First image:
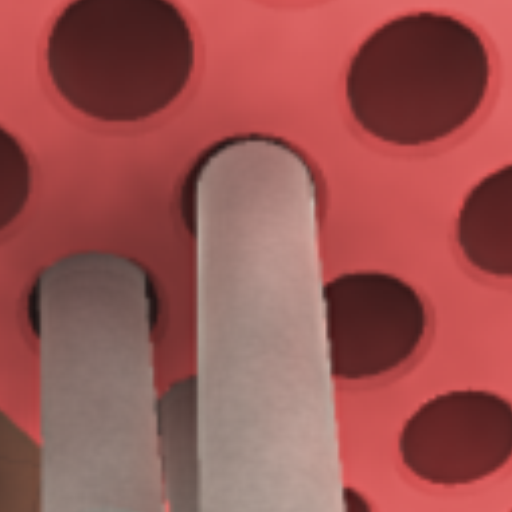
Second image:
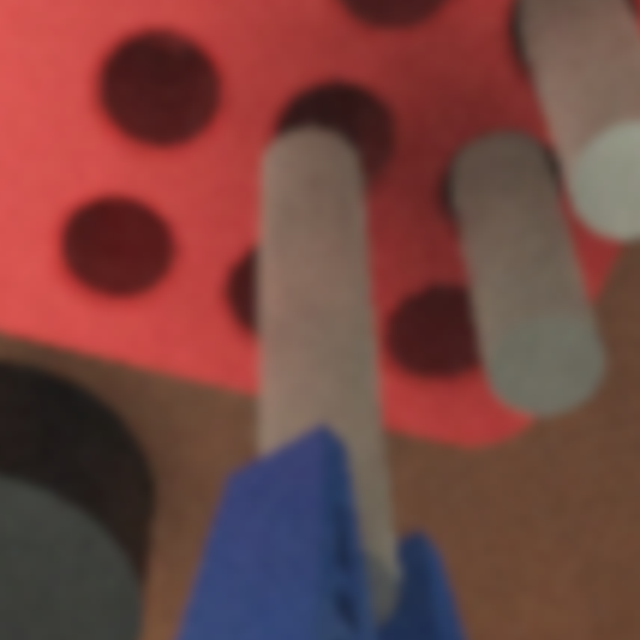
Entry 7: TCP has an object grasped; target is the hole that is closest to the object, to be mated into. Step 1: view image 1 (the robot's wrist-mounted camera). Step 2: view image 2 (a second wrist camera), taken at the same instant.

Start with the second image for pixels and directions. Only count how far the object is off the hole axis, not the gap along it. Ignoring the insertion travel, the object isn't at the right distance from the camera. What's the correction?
Bring it closer to the camera.
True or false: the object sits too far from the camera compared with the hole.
True
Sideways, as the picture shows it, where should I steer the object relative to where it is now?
Further right
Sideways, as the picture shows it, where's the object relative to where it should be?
Too far left
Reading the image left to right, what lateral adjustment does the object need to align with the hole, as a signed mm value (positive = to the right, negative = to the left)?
+3 mm
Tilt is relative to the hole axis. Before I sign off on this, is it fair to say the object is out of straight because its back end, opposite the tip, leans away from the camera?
Yes
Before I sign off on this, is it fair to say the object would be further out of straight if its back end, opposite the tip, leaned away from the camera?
Yes
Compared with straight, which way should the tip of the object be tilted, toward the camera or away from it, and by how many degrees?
Away from the camera, 4°
